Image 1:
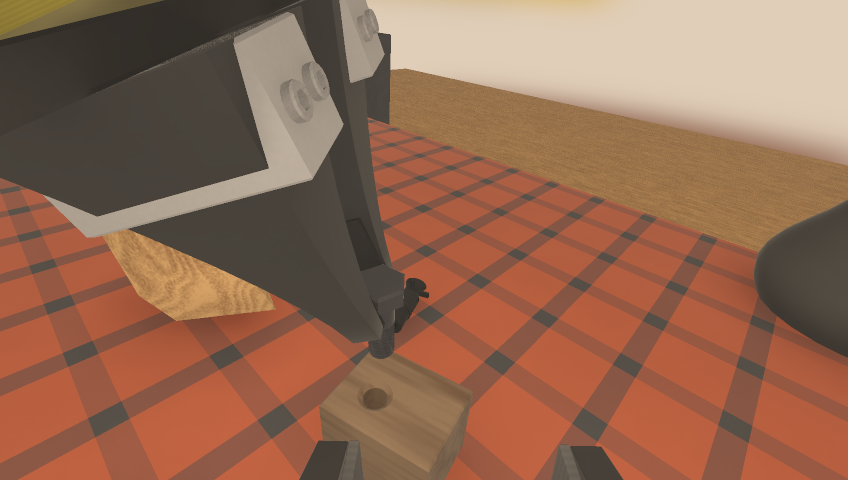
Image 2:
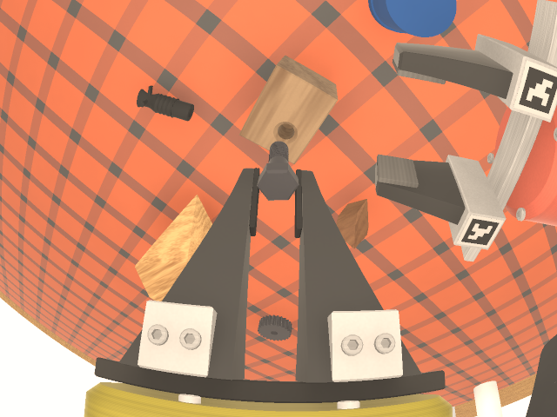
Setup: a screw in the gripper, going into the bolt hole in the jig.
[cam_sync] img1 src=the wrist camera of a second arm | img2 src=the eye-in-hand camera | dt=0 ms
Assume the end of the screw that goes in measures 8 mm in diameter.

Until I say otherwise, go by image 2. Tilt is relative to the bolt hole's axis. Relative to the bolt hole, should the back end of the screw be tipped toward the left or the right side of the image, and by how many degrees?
Toward the left side, 7 degrees

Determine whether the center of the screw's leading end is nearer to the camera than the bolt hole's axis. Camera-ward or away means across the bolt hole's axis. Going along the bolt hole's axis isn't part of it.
Yes

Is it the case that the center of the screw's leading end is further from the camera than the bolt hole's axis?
No
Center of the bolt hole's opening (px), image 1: (375, 395)
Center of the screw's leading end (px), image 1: (381, 348)
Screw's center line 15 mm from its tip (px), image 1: (380, 316)
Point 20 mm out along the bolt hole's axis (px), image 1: (375, 353)
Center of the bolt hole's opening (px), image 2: (285, 133)
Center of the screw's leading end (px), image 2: (279, 149)
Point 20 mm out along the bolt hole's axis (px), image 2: (279, 150)
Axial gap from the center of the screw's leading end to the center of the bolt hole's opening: 22.1 mm
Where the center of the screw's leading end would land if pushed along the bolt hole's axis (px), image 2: (285, 129)
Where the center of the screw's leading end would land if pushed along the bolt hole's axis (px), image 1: (380, 395)
